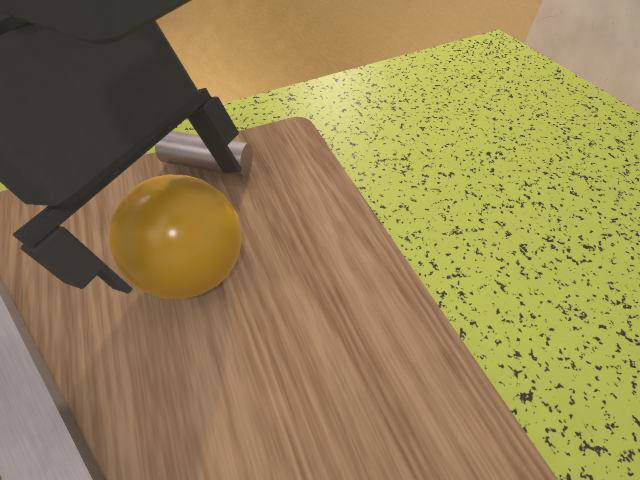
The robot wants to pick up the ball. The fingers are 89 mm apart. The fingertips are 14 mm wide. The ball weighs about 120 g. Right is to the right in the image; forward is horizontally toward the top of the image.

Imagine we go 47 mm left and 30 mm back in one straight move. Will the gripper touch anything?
Yes
